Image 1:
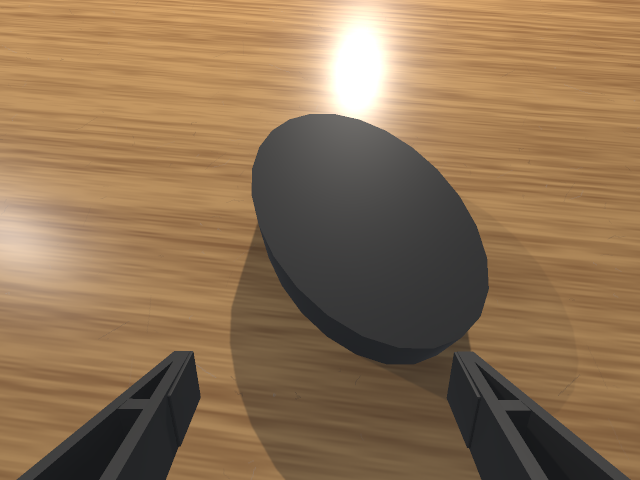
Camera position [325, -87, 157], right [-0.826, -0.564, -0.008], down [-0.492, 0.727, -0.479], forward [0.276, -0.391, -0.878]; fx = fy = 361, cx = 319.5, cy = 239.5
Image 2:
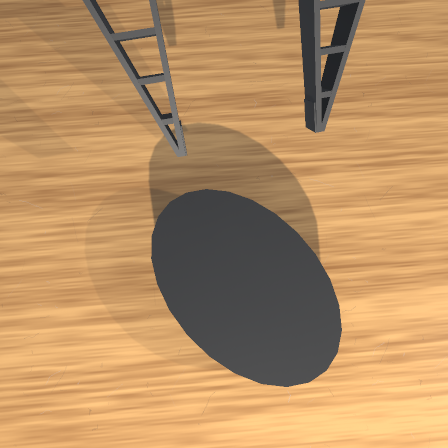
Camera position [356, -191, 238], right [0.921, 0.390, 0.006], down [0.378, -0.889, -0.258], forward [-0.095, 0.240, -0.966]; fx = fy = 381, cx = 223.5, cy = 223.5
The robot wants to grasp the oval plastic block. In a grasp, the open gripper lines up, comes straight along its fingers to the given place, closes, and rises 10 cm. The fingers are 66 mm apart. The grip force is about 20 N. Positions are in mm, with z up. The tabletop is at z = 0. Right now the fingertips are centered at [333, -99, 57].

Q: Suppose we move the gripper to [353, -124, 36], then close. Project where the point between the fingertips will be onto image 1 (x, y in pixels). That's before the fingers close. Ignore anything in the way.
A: [313, 288]

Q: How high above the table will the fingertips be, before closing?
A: 36 mm

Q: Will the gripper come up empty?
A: Yes.
